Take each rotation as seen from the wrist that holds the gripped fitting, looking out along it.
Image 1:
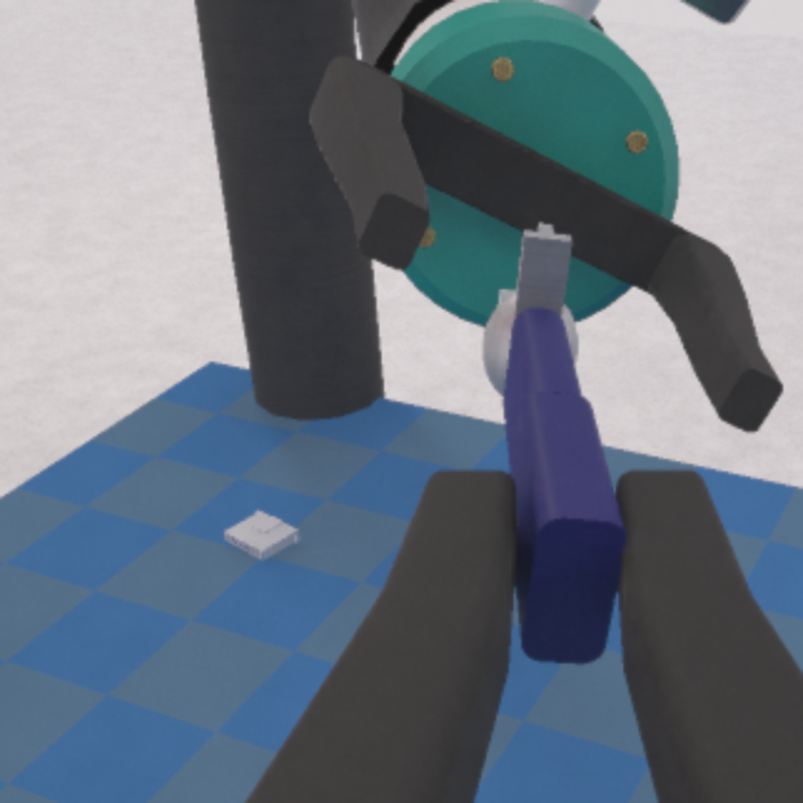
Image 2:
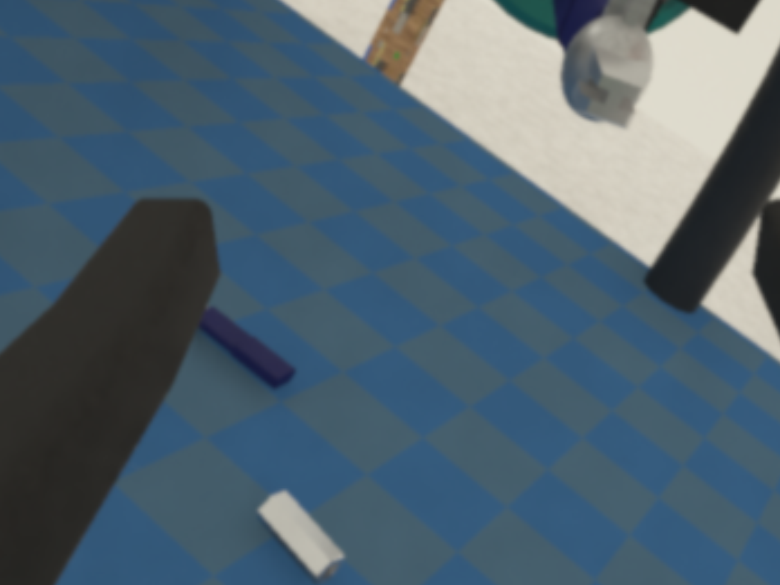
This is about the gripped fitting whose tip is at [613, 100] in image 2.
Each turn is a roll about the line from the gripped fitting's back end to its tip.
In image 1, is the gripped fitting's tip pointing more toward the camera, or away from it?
Away
